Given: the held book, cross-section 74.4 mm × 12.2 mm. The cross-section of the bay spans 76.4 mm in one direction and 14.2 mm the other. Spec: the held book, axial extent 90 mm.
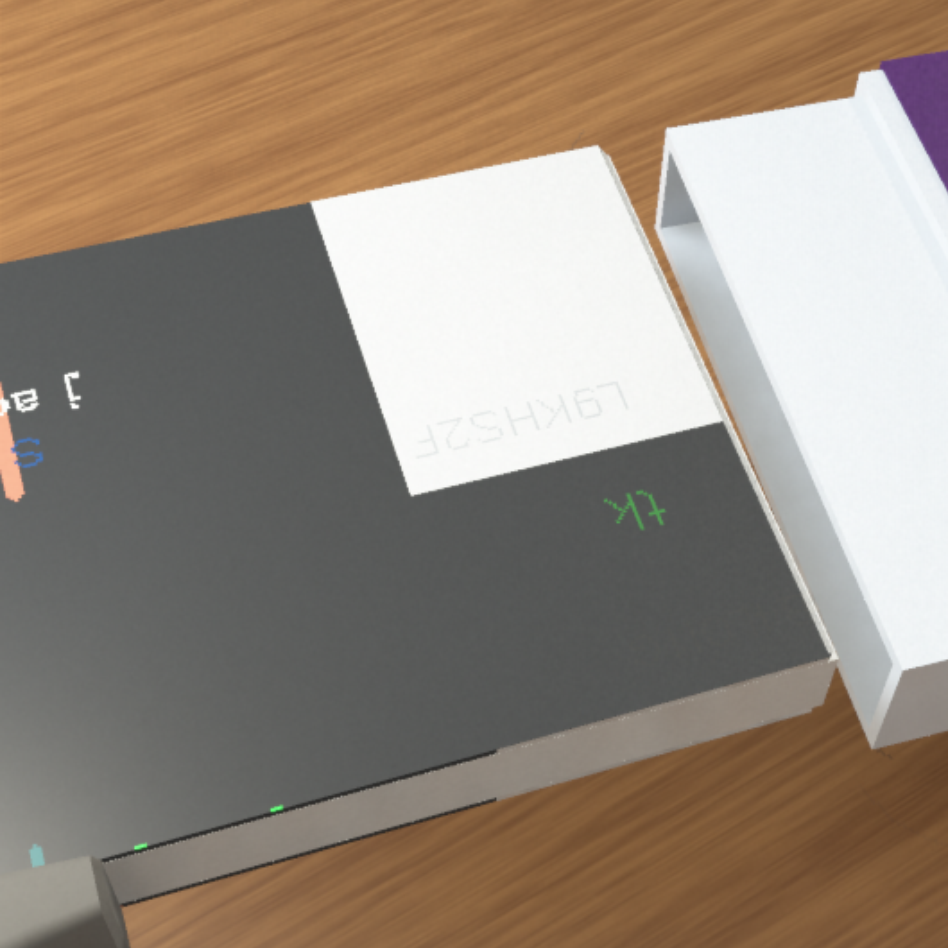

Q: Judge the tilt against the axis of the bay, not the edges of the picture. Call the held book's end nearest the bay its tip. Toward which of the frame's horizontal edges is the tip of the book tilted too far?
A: Toward the top edge
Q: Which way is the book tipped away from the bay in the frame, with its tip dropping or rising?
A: rising
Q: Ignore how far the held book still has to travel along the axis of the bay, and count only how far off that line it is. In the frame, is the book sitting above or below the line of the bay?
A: Above
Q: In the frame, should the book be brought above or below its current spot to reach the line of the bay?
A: Below
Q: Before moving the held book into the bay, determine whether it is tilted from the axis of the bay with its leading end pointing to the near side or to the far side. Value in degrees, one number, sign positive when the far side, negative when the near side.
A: 1.3
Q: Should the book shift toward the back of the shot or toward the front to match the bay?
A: Toward the back
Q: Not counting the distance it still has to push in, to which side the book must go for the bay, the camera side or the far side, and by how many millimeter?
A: To the far side, 3 mm.
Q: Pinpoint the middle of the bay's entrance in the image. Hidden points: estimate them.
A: (763, 421)
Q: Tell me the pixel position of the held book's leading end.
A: (707, 409)
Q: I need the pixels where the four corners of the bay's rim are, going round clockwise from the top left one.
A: (669, 149), (893, 664), (869, 728), (660, 228)
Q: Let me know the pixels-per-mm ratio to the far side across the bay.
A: 2.5
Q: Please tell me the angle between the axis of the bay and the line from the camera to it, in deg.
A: 72.6
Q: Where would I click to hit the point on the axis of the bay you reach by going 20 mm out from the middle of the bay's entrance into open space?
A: (600, 455)
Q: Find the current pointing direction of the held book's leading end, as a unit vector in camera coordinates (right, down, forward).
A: [0.94, -0.24, 0.24]
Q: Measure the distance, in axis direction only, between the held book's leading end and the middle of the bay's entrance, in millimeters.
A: 7
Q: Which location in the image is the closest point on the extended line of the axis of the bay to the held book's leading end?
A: (705, 433)
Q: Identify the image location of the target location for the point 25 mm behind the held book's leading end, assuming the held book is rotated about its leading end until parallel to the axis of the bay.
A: (496, 452)
